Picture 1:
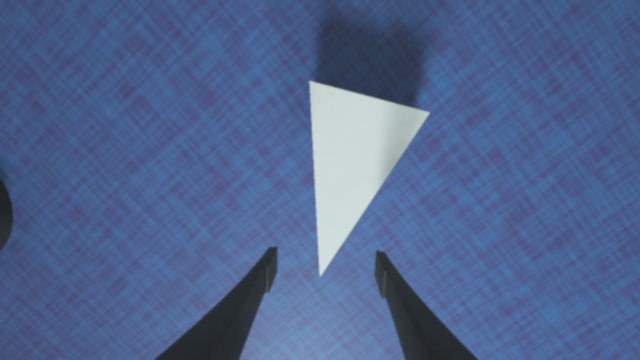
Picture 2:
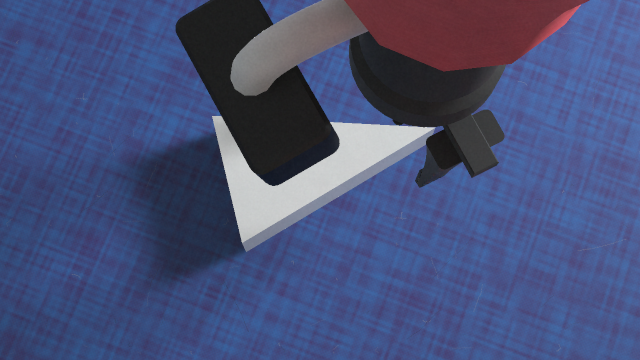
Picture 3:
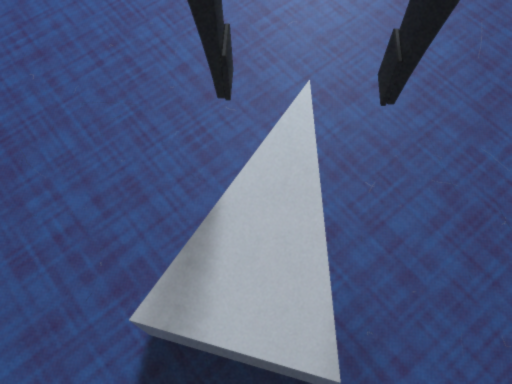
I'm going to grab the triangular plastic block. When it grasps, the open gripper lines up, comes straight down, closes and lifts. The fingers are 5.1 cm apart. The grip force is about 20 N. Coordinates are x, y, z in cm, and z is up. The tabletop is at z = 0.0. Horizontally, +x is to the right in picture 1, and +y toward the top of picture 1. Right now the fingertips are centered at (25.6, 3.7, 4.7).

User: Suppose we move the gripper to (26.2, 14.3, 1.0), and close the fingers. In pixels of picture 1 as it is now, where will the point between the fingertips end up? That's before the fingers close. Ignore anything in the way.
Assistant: (337, 65)

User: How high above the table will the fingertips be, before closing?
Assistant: 1.0 cm

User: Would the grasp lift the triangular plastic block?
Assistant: No

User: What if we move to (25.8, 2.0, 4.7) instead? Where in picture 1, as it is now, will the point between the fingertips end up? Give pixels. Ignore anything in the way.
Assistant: (328, 291)

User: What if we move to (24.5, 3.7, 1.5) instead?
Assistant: (309, 238)

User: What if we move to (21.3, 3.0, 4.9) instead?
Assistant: (244, 273)

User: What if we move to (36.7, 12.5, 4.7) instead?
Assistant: (567, 86)
